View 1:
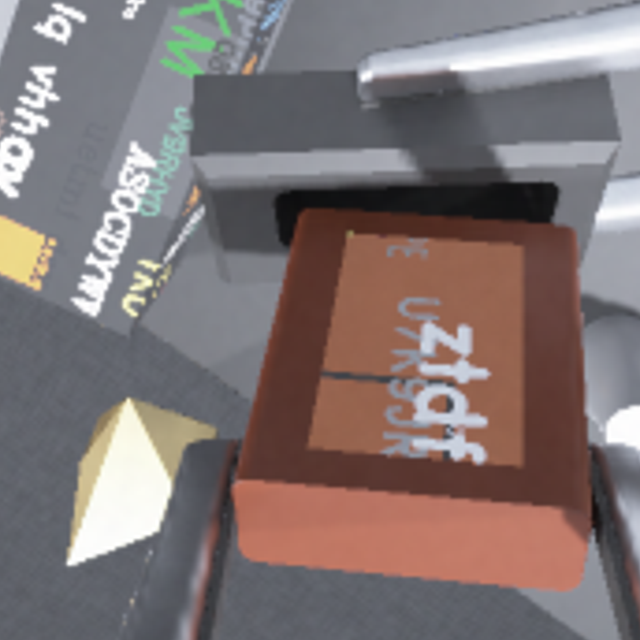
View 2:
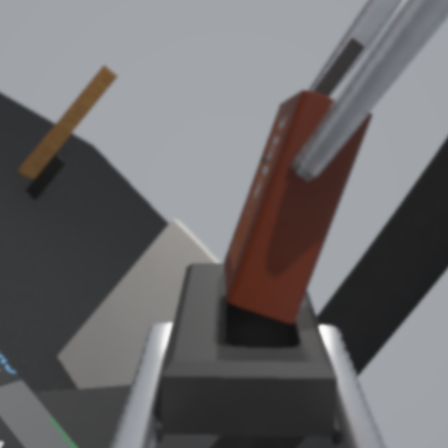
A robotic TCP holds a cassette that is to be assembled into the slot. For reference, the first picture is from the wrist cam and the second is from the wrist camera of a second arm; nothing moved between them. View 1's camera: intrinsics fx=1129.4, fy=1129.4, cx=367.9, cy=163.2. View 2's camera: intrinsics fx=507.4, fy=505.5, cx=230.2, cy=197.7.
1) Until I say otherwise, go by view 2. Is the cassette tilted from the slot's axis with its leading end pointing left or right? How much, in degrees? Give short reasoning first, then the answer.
Leading end at [254, 288]
30 mm back along its center line: [296, 173]
If it were straight, that would be at [257, 168]
The difference has a component of 39.6 px right
At about 4.26 px/mm, that's 39.6 / 4.26 = 9.3 mm
Its back end leans asin(9.3 / 30) = 18° that way, so its leading end points left
=> Left, 18°

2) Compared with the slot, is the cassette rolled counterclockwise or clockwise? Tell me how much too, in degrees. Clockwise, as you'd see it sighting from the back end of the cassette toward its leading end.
Counterclockwise, 1°

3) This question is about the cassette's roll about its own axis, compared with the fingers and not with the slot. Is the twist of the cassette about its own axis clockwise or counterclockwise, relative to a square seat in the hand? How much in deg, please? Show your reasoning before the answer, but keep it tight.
Across its leading end, its midline runs from [224, 278] to [283, 298]
Square in the fingers, that would run from [224, 278] to [283, 298]
So it's rolled about 0°
=> 0°

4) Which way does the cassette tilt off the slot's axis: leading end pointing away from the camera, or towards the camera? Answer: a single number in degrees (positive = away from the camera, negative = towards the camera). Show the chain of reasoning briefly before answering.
If it were straight, the cassette would be seen about 66° from end-on
It's seen about 76° from end-on
Its back end leans 76 - 66 = 10° away from the camera, so its leading end points towards the camera
=> -10

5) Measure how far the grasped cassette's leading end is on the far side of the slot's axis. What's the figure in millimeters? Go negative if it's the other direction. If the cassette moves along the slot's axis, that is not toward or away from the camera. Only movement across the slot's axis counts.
-2.5

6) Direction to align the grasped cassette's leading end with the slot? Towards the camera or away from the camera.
Away

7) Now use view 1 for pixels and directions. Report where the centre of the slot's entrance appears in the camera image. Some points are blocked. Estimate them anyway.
[415, 216]

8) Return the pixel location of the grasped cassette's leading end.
[435, 256]

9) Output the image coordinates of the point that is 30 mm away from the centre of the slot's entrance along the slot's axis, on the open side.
[430, 414]

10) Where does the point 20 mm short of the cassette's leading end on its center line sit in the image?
[425, 360]

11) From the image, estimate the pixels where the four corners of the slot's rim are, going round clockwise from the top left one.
[272, 191], [562, 180], [547, 240], [280, 250]

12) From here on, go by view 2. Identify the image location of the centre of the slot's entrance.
[259, 305]

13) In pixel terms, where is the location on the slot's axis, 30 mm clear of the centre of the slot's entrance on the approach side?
[262, 190]

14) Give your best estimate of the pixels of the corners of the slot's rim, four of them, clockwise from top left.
[227, 274], [284, 274], [302, 348], [224, 347]

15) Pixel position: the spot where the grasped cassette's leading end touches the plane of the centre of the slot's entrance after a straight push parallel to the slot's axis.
[253, 309]

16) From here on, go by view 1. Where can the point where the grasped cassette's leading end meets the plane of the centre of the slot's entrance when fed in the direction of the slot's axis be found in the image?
[432, 221]
